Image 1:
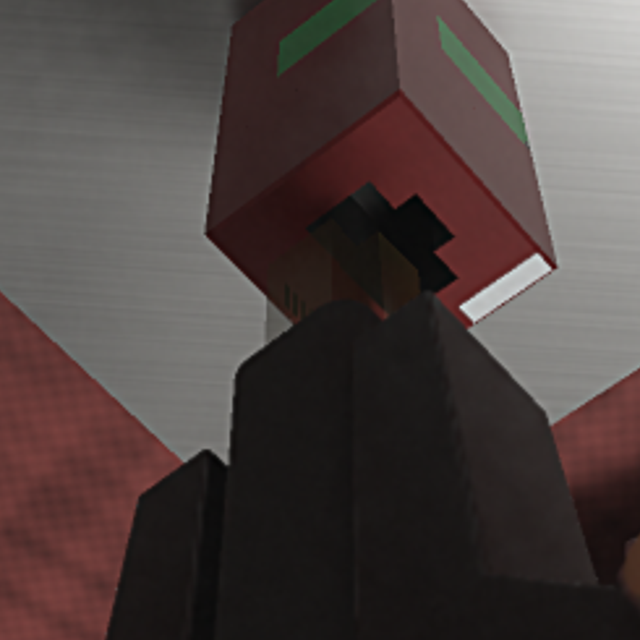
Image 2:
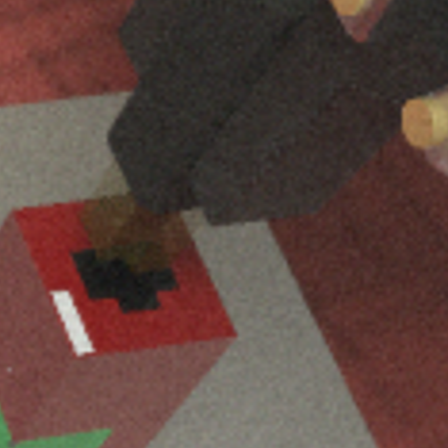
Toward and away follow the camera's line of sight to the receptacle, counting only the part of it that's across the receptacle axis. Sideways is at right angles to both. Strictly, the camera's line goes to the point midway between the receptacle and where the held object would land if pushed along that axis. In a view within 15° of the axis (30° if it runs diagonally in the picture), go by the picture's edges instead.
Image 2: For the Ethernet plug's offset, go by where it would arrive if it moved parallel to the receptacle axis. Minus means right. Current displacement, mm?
1.8 mm
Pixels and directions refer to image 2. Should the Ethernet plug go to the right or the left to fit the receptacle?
It should go to the right.
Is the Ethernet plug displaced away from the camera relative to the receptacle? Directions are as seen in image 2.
Yes
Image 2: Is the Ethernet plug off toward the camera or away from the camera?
away from the camera
